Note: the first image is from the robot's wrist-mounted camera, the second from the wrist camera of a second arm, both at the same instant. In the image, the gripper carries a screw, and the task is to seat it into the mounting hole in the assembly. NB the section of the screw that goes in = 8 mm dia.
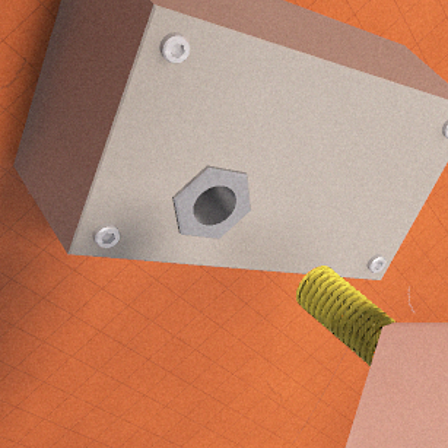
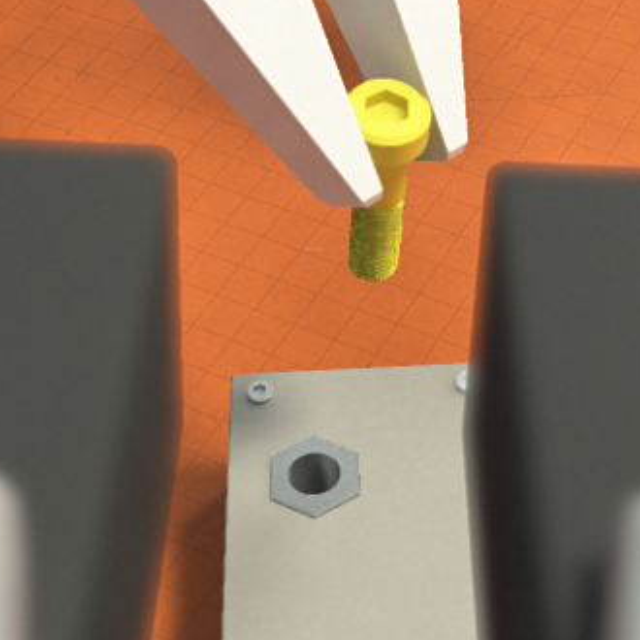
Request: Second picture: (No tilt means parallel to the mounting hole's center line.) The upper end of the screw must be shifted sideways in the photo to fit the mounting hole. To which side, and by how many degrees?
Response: Left, 5°
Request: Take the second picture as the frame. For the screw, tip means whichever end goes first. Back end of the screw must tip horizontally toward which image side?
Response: Left
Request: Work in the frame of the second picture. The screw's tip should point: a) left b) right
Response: b
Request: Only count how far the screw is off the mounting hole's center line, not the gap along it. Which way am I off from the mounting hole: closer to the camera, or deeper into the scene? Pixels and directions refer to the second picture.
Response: Deeper into the scene.
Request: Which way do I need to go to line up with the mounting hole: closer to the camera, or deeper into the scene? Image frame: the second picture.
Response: Closer to the camera.
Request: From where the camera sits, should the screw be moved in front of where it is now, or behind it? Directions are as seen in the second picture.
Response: in front
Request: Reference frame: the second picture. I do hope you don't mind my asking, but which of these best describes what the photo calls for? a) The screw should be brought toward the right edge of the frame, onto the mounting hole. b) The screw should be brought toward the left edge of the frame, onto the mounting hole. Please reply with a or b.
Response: b
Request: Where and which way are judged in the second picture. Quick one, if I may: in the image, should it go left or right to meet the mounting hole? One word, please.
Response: left
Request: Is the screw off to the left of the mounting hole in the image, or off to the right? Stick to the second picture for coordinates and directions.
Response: It's off to the right.
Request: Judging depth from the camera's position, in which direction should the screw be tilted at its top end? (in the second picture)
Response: Away from the camera's position
